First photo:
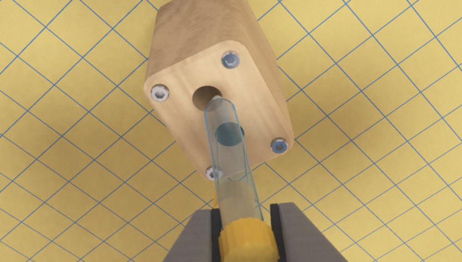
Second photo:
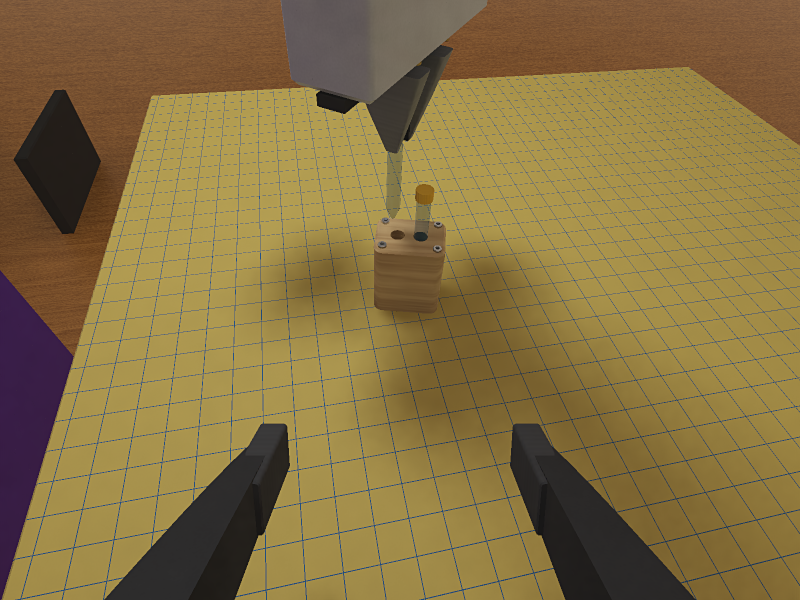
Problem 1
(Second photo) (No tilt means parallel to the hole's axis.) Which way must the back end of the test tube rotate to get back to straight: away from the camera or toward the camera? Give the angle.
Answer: Toward the camera, 5°

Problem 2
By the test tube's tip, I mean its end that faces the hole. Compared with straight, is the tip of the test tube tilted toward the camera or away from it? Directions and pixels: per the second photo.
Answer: The tip is tilted 5° toward the camera.

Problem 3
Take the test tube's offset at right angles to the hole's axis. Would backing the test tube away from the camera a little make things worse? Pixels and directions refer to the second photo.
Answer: Yes

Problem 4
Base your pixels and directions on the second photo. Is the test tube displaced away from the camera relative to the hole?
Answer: Yes

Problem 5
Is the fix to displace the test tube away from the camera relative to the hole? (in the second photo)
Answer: No

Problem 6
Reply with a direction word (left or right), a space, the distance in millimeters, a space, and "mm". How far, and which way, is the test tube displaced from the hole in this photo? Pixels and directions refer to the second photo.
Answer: left 3.6 mm

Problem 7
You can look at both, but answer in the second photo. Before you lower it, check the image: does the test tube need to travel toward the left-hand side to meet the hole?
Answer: No
